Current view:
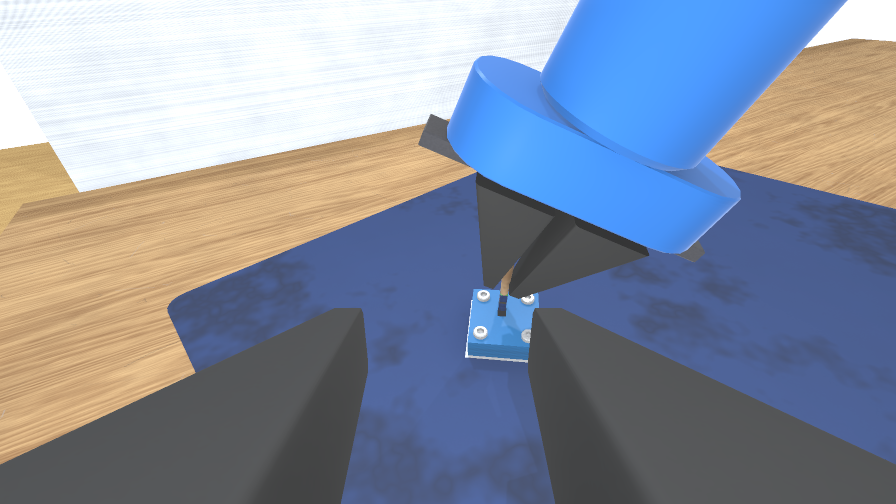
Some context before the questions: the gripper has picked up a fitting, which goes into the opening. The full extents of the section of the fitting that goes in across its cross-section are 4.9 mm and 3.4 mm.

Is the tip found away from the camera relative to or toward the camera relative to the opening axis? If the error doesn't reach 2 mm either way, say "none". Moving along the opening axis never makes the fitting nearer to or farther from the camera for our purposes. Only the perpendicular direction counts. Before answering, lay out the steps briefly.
Tip at (501, 307), opening at (501, 312)
Gap along the axis ≈ 0.4 mm
Pushed straight in, it lands at (501, 307)
Its miss has a component of 4.4 px away from the camera
Scale that way ≈ 1.52 px/mm
Offset = 4.4 / 1.52 = 2.9 mm
Answer: Away

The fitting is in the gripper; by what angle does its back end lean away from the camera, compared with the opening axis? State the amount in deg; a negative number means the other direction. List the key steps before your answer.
Tip at (501, 307)
20 mm back along its center line: (506, 279)
If it were straight, that would be at (503, 277)
The difference has a component of 1.4 px toward the camera
At about 1.5 px/mm, that's 1.4 / 1.5 = 0.9 mm
Its back end leans asin(0.9 / 20) = 3° that way, so its tip points away from the camera
Answer: -3
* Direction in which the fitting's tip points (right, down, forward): [-0.01, 0.73, 0.68]
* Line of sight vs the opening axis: 42°
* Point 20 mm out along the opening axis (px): (503, 282)
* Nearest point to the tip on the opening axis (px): (501, 311)
